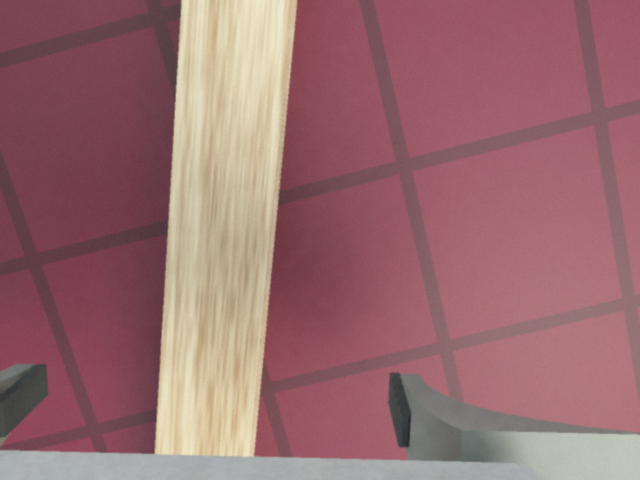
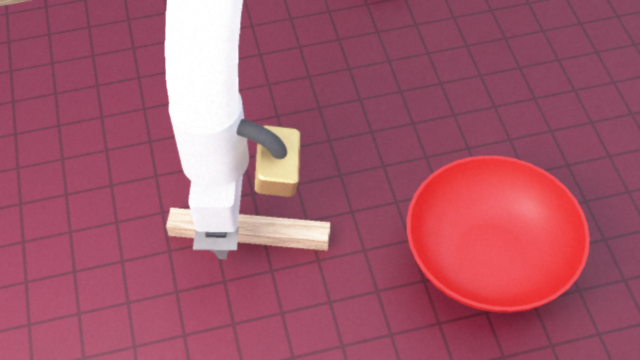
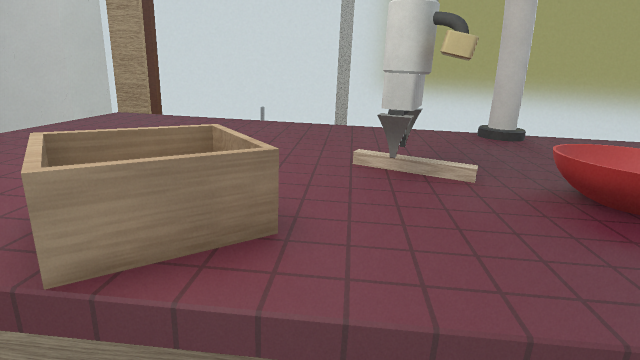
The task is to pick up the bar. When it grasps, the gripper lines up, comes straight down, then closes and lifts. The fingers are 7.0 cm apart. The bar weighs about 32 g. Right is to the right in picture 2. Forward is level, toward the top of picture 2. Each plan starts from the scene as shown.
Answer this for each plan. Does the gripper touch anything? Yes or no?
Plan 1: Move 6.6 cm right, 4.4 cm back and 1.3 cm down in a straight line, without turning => Yes
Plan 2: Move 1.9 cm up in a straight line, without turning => No
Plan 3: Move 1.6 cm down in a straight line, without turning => No
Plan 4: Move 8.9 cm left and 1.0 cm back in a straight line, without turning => No
